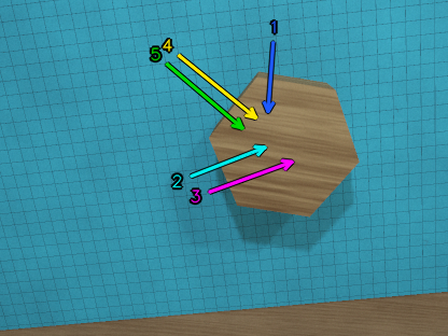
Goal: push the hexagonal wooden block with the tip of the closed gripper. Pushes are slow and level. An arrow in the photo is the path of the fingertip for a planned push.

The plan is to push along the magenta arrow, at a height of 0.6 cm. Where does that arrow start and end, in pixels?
From [209, 191] to [291, 161]

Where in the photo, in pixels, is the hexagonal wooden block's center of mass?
[283, 142]

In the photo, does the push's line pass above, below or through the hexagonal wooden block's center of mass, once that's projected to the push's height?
Below it

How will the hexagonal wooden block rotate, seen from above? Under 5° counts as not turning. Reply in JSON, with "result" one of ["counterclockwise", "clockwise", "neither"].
{"result": "counterclockwise"}
